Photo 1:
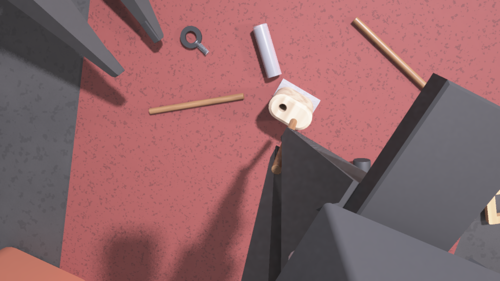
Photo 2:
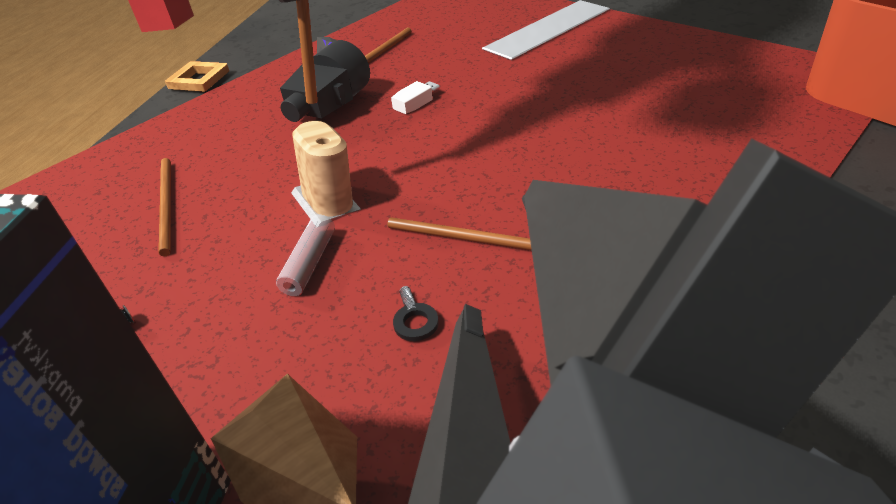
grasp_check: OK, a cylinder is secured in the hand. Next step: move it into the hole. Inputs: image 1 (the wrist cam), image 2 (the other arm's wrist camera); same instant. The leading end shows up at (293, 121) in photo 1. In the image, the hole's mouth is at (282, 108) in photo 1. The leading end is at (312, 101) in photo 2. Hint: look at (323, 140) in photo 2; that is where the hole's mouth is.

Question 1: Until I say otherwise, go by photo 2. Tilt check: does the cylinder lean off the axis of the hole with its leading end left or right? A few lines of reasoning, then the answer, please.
Leading end at (312, 101)
30 mm back along its center line: (304, 21)
If it were straight, that would be at (300, 22)
The difference has a component of 3.4 px right
At about 2.89 px/mm, that's 3.4 / 2.89 = 1.2 mm
Its rear end leans asin(1.2 / 30) = 2° that way, so its leading end points left
=> left
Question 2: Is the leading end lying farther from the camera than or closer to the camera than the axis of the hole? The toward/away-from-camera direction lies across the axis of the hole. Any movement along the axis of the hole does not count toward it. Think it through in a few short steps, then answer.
Photo 2: leading end at (312, 101), hole at (323, 140)
Photo 1: leading end at (293, 121), hole at (282, 108)
Let g be the gap along the axis, d the offset away from photo 2's camera, and s the offset to the right in photo 2
s ≈ -2.3 mm
In photo 2 it looks 14.9 mm out along the axis: 0.88 g + 0.47 d = 14.9
In photo 1 it looks 9.4 mm across the axis (right is positive): 0.92 d - 0.39 s = 9.4
Solving: g = 12.0 mm, d = 9.2 mm
=> farther
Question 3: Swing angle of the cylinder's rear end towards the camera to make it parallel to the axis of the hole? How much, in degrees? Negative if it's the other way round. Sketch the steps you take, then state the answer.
Leading end at (312, 101)
30 mm back along its center line: (304, 21)
If it were straight, that would be at (300, 22)
The difference has a component of 0.3 px farther from the camera
At about 0.93 px/mm, that's 0.3 / 0.93 = 0.3 mm
Its rear end leans asin(0.3 / 30) = 1° that way, so its leading end points closer to the camera
=> 1
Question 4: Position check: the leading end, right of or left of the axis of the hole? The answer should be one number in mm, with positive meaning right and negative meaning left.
-2.3
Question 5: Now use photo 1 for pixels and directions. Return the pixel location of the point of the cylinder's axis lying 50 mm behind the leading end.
(282, 152)
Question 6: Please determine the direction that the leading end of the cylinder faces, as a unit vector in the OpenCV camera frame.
[0.20, -0.33, 0.92]
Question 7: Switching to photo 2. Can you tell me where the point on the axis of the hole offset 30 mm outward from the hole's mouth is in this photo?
(313, 64)
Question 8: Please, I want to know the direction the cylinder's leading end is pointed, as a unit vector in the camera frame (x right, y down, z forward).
[-0.04, 0.79, 0.61]
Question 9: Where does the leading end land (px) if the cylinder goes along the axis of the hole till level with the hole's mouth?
(315, 130)
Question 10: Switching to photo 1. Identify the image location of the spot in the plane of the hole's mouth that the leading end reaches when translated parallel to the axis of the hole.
(295, 116)
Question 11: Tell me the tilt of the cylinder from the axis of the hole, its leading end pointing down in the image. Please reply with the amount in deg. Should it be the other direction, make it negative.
-2
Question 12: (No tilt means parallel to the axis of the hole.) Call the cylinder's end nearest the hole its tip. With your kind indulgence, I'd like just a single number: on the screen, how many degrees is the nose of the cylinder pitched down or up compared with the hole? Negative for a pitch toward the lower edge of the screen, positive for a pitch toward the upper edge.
+2°
